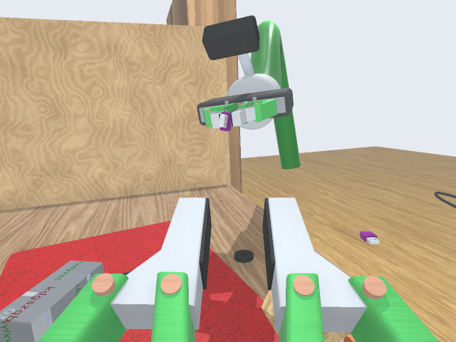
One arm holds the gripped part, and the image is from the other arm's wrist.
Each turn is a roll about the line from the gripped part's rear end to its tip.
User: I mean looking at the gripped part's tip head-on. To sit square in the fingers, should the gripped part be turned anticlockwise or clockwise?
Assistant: Anticlockwise

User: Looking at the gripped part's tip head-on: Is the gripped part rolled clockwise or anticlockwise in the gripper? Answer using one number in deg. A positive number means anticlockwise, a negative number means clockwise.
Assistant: -14

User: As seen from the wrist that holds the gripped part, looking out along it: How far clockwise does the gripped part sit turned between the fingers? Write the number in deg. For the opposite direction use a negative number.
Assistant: -14
